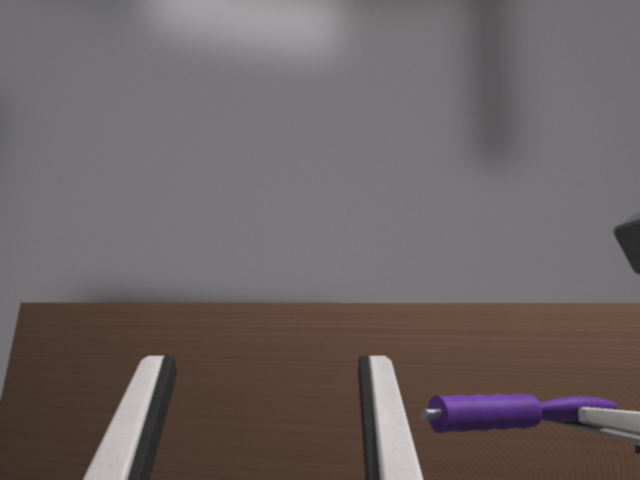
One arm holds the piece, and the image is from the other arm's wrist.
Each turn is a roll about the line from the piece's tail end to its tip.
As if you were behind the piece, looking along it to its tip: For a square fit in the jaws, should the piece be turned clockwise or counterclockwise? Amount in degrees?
counterclockwise, 22°
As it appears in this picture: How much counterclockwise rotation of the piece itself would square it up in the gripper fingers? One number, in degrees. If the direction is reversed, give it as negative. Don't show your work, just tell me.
-22
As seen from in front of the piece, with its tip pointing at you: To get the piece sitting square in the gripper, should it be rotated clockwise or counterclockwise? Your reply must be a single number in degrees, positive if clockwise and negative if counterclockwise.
22
